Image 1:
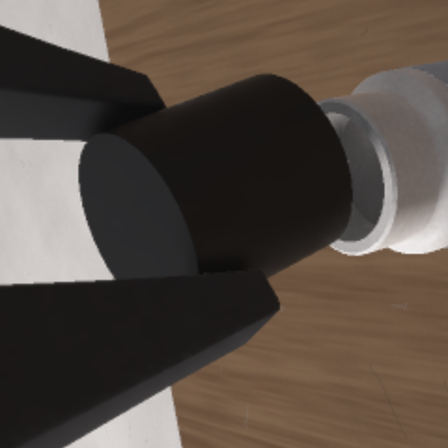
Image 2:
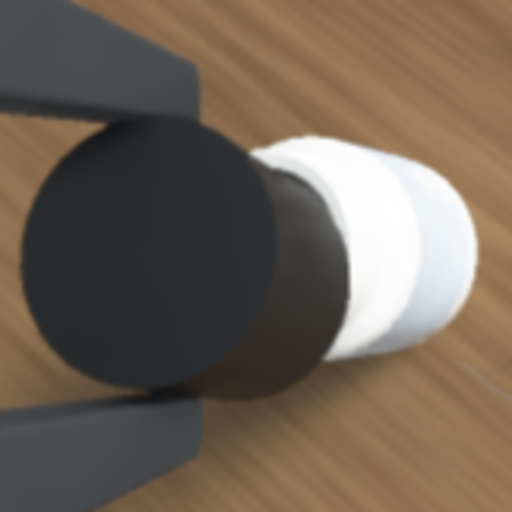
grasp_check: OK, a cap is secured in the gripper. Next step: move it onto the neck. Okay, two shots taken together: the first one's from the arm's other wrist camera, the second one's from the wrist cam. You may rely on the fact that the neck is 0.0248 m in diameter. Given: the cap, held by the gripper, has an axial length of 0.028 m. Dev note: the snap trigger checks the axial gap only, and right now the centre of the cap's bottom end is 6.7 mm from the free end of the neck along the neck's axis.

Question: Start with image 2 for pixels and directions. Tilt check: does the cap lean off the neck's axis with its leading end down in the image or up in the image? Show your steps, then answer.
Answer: Leading end at (241, 285)
20 mm back along its center line: (175, 261)
If it were straight, that would be at (156, 286)
The difference has a component of 25.7 px up in the image
At about 9.37 px/mm, that's 25.7 / 9.37 = 2.7 mm
Its tail end leans asin(2.7 / 20) = 8° that way, so its leading end points down in the image
Answer: down

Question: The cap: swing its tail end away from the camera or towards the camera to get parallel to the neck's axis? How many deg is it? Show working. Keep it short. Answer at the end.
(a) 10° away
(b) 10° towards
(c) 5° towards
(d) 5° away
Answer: If it were straight, the cap would be seen about 27° from end-on
It's seen about 22° from end-on
Its tail end leans 27 - 22 = 5° towards the camera, so its leading end points away from the camera
Answer: d

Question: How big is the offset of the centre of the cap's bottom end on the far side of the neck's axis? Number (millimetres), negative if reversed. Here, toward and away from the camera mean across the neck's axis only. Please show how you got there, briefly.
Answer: Image 2: leading end at (241, 285), neck at (264, 246)
Image 1: leading end at (289, 161), neck at (339, 178)
Let g be the gap along the axis, d the offset away from image 2's camera, and s the offset downward in image 2
s ≈ 4.9 mm
In image 2 it looks 2.5 mm out along the axis: 0.44 g + 0.9 d - 0.03 s = 2.5
In image 1 it looks 6.8 mm out along the axis: 0.78 g - 0.55 d + 0.3 s = 6.8
Solving: g = 6.6 mm, d = -0.3 mm
Answer: -0.3
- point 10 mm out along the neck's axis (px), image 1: (288, 190)
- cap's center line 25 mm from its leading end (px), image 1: (152, 223)
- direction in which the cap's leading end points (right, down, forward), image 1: [0.71, -0.35, 0.61]
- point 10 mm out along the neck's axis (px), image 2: (227, 244)
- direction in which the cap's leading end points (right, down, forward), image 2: [0.25, 0.17, 0.95]
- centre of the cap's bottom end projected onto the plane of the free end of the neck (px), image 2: (265, 285)
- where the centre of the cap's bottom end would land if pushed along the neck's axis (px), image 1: (322, 154)
